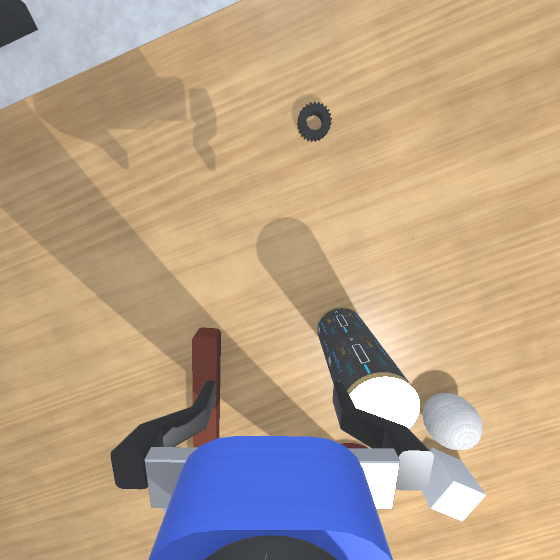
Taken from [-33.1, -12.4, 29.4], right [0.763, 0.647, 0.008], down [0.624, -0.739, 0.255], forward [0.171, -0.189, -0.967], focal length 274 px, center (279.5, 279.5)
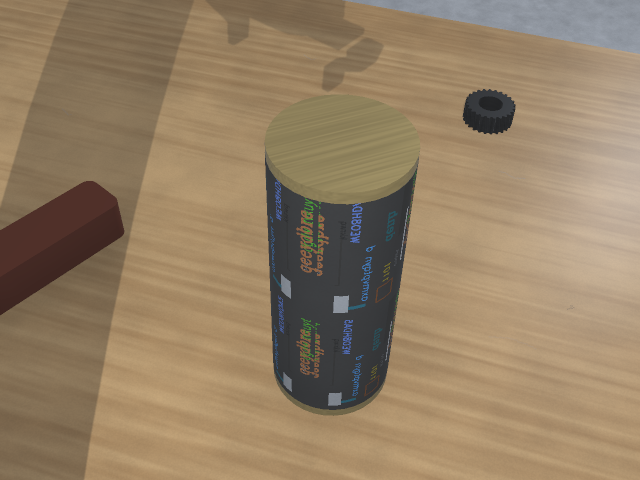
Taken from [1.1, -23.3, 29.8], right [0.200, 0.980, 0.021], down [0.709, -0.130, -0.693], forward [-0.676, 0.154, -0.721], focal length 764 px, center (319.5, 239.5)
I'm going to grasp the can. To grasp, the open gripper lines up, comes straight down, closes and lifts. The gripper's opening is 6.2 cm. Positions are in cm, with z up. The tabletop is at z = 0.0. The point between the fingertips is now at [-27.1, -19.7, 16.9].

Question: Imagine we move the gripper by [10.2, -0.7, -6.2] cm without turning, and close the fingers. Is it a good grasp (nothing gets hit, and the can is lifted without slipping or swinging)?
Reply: No

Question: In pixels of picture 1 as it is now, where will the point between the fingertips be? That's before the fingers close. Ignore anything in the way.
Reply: [365, 417]

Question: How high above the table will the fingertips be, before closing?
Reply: 10.7 cm

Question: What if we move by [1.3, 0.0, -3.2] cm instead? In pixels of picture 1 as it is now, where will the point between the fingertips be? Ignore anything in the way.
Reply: [290, 370]

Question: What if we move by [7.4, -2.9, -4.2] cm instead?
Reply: [326, 436]

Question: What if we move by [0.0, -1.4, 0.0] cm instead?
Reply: [258, 408]

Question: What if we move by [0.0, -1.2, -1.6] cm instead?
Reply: [261, 387]
